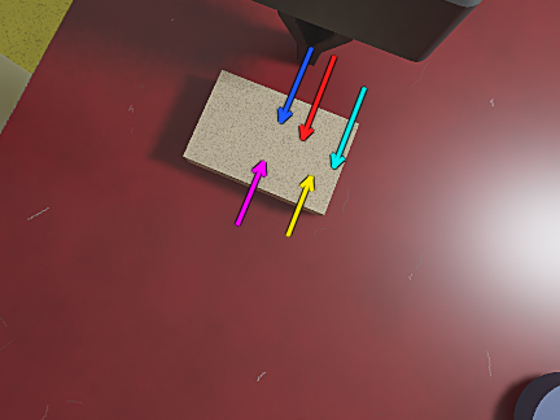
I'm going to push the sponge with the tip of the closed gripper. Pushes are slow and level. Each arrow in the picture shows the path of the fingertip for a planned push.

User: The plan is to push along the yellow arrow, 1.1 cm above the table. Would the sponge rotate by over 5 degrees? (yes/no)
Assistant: yes
